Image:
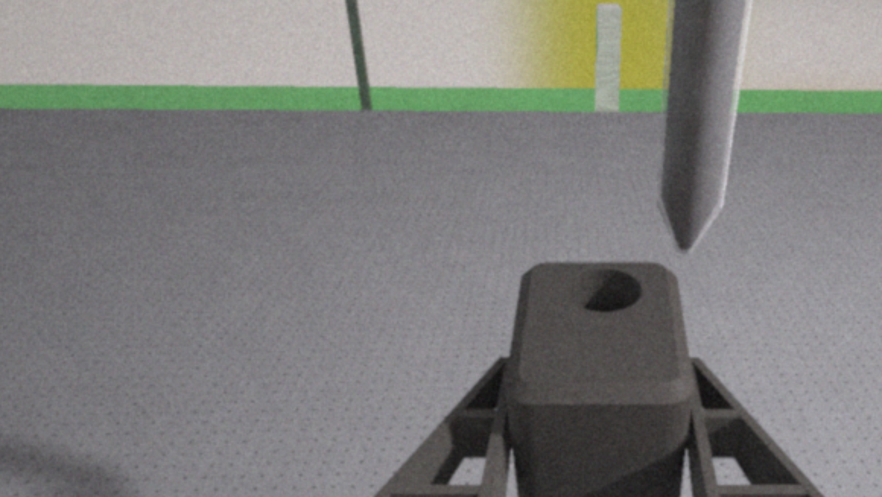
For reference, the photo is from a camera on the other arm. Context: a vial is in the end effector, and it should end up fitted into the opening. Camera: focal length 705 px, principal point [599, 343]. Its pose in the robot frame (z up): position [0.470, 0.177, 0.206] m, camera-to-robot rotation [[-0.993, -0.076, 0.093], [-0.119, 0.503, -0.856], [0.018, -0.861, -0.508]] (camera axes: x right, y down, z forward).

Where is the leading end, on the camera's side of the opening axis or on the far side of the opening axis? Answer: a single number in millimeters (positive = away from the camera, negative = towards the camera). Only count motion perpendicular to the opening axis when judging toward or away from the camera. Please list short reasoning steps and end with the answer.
Leading end at [684, 249], opening at [604, 289]
Gap along the axis ≈ 0.5 mm
Pushed straight in, it lands at [683, 252]
Its miss has a component of 41.0 px away from the camera
Scale that way ≈ 3.04 px/mm
Offset = 41.0 / 3.04 = 13.5 mm
Final answer: 13.5
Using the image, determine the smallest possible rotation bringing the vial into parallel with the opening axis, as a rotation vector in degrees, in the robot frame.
[5, 1, 0]
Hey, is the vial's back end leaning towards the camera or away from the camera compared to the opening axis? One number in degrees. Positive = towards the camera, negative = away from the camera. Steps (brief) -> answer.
If it were straight, the vial would be seen about 59° from end-on
It's seen about 54° from end-on
Its back end leans 59 - 54 = 5° towards the camera, so its leading end points away from the camera
Final answer: 5
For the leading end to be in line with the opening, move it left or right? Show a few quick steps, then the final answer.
Leading end at [684, 249], opening at [604, 289]
Gap along the axis ≈ 0.5 mm
Pushed straight in, it lands at [683, 252]
Its miss has a component of 77.3 px right
Scale that way ≈ 5.53 px/mm
Offset = 77.3 / 5.53 = 14.0 mm
Final answer: left
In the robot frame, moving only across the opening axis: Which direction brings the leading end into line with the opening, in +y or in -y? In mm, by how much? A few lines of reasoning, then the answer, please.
Move right ≈ -14.0 mm, along [-1.00, -0.04, 0.01]
Move away from the camera ≈ -13.5 mm, along [0.04, -0.99, 0.15]
y: -14.0 × -0.04 + -13.5 × -0.99 = 13.9 mm
Final answer: +y, 13.9 mm
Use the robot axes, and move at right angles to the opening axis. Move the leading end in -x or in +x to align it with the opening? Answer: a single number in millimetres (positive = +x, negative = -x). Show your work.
Move right ≈ -14.0 mm, along [-1.00, -0.04, 0.01]
Move away from the camera ≈ -13.5 mm, along [0.04, -0.99, 0.15]
x: -14.0 × -1.0 + -13.5 × 0.04 = 13.5 mm
Final answer: 13.5
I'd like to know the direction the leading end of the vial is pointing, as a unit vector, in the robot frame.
[0.01, -0.24, -0.97]
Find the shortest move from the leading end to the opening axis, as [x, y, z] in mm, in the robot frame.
[13.4, 13.9, -2.1]
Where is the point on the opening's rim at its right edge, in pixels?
[642, 291]
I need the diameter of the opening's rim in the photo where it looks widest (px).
75 px
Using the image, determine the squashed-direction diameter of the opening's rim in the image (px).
43 px
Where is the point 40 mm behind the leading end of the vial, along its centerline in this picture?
[706, 30]
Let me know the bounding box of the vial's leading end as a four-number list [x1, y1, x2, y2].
[676, 244, 692, 254]
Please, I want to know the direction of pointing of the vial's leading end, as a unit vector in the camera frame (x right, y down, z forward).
[0.00, 0.72, 0.70]
